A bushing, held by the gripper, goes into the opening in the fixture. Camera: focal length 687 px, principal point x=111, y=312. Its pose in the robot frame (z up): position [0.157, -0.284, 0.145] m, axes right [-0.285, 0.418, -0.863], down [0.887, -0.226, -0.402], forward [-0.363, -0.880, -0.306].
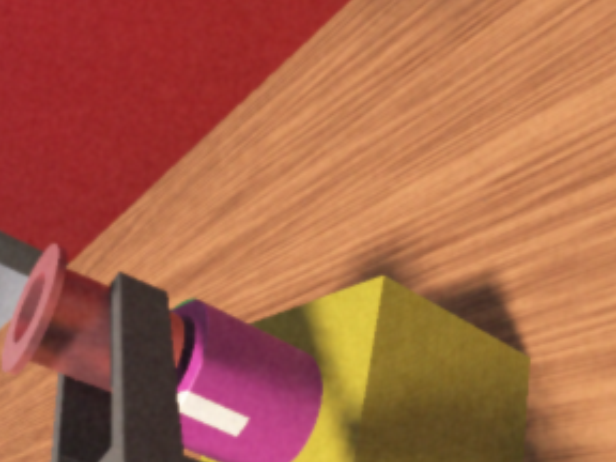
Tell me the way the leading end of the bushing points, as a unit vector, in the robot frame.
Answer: [-0.04, 0.02, -1.00]
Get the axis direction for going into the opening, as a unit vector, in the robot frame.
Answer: [0.00, 0.00, -1.00]
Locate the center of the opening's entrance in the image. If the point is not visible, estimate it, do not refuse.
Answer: x=165, y=362
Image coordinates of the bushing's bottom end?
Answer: x=158, y=358
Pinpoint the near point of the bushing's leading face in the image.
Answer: x=176, y=366
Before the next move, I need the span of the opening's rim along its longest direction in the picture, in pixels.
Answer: 95 px
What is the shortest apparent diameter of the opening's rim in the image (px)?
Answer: 38 px
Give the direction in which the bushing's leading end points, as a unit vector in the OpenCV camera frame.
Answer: [0.88, 0.36, 0.30]
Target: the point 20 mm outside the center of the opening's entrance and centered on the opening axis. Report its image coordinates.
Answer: x=90, y=328
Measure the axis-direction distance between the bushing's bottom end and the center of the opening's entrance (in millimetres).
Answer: 3.0 mm
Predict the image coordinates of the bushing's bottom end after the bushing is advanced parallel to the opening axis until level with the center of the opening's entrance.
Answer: x=169, y=363
